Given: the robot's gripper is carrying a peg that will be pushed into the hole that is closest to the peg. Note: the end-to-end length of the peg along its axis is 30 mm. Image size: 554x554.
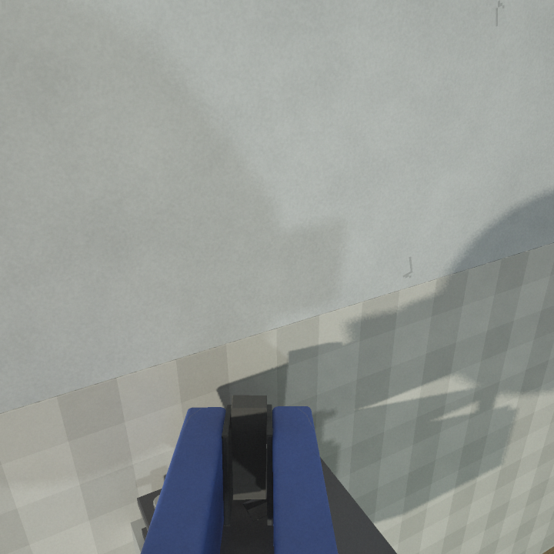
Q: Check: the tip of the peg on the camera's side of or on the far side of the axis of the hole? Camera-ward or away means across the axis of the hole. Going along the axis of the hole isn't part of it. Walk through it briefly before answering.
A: Tip at (249, 492), hole at (264, 505)
Gap along the axis ≈ 1.7 mm
Pushed straight in, it lands at (249, 497)
Its miss has a component of 8.6 px away from the camera
Scale that way ≈ 3.18 px/mm
Offset = 8.6 / 3.18 = 2.7 mm
So: Far side
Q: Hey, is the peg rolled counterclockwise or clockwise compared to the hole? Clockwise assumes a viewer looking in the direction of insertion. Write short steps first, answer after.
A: Across its tip, its midline runs from (233, 492) to (265, 492)
Matched to the hole, that would run from (235, 498) to (263, 486)
So it's rolled about 27° clockwise
So: Clockwise
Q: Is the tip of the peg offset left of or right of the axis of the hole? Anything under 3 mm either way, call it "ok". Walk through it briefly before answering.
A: Tip at (249, 492), hole at (264, 505)
Gap along the axis ≈ 1.7 mm
Pushed straight in, it lands at (249, 497)
Its miss has a component of 14.6 px left
Scale that way ≈ 3.85 px/mm
Offset = 14.6 / 3.85 = 3.8 mm
So: Left
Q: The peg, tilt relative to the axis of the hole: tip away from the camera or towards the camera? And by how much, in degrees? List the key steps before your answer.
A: Tip at (249, 492)
20 mm back along its center line: (249, 433)
If it were straight, that would be at (248, 434)
The difference has a component of 1.2 px away from the camera
At about 2.95 px/mm, that's 1.2 / 2.95 = 0.4 mm
Its tail end leans asin(0.4 / 20) = 1° that way, so its tip points towards the camera
So: 1° towards
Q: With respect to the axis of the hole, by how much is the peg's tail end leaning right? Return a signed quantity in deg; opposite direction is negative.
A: 1
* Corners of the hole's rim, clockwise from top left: (244, 503), (274, 491), (284, 506), (253, 520)
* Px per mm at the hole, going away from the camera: 3.2
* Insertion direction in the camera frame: [-0.01, 0.88, 0.47]
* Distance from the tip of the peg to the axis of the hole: 4.7 mm
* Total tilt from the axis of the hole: 1°
